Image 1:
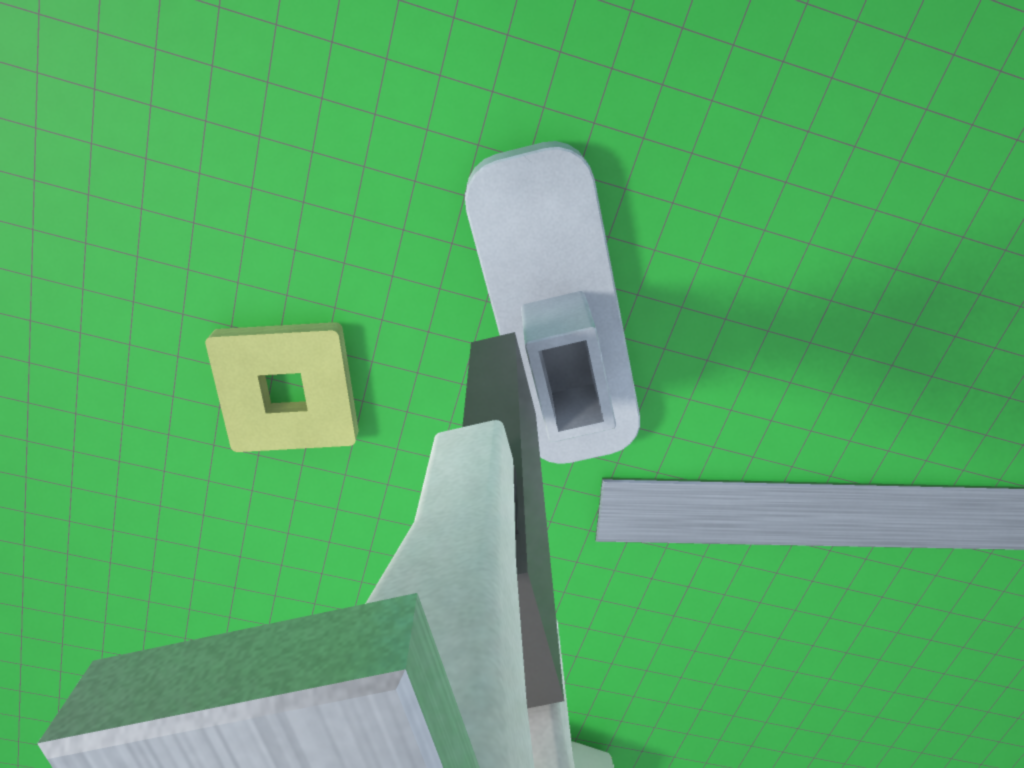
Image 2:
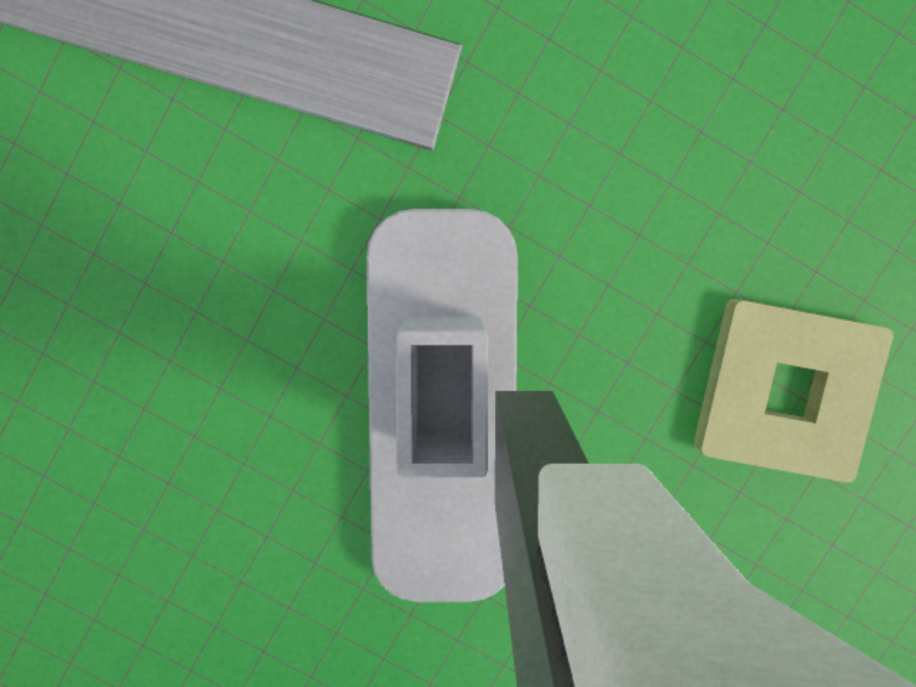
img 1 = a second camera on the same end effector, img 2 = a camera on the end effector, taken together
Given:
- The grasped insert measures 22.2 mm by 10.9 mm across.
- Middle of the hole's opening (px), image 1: [571, 387]
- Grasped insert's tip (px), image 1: [504, 378]
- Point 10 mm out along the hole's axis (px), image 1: [575, 405]
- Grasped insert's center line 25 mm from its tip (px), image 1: [504, 423]
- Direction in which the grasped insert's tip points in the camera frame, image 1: [-0.01, -0.39, 0.92]
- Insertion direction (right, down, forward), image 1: [-0.03, -0.44, 0.90]
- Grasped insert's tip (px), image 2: [523, 447]
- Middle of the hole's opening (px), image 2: [442, 405]
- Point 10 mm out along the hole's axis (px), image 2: [440, 416]
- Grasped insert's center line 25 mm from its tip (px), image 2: [536, 497]
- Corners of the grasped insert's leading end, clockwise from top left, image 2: [495, 391], [553, 391], [550, 502], [494, 502]
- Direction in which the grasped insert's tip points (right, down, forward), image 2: [0.00, -0.19, 0.98]
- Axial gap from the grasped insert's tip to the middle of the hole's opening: 3 mm
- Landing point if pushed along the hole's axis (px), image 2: [522, 443]
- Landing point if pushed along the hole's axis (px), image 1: [503, 374]
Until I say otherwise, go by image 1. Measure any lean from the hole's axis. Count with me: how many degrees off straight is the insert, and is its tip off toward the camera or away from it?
3.3 degrees, away from the camera.
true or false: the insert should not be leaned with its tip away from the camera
true
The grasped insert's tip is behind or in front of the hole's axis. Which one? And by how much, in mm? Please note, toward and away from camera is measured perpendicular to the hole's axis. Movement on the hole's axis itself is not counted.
In front, 6 mm
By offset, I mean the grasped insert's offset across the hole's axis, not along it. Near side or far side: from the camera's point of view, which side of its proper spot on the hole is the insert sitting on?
Near side
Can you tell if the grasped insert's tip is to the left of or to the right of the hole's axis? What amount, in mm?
Left, 16 mm
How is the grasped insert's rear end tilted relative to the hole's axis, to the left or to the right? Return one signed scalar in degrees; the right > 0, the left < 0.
-0.3
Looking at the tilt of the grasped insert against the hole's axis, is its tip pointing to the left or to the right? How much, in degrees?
Right, 0.3 degrees
